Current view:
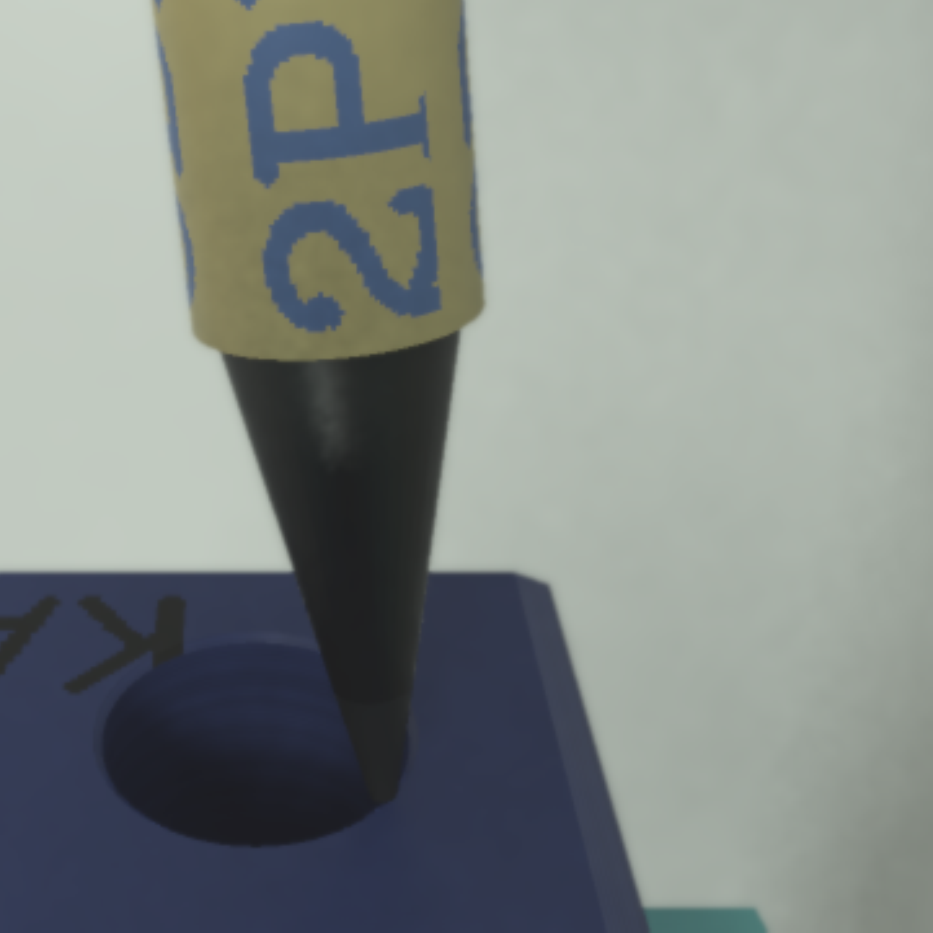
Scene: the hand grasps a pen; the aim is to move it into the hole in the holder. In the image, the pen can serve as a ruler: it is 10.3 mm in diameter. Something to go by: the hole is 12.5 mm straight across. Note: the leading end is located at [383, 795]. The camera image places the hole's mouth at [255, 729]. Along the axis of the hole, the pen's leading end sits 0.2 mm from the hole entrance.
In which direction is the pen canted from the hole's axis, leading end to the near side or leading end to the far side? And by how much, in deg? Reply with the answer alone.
Near side, 9°

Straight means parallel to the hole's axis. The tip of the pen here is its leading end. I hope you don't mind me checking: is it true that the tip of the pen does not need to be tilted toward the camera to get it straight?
Yes

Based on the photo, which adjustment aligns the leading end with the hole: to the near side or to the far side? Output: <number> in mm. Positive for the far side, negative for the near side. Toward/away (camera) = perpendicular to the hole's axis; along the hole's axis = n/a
+3.9

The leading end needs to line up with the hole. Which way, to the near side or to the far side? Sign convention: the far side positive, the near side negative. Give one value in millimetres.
+3.9

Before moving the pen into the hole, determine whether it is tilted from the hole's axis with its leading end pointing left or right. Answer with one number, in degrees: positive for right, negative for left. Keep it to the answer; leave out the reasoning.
+6

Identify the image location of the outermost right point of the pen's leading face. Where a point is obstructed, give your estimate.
[397, 794]

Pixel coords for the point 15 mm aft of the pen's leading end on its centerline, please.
[348, 427]

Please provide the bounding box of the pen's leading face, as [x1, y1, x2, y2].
[370, 787, 397, 802]

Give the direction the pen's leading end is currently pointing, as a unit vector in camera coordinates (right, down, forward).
[0.11, 0.95, 0.28]

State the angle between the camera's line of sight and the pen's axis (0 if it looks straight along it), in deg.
57°

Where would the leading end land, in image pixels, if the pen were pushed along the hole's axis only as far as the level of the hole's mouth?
[383, 800]
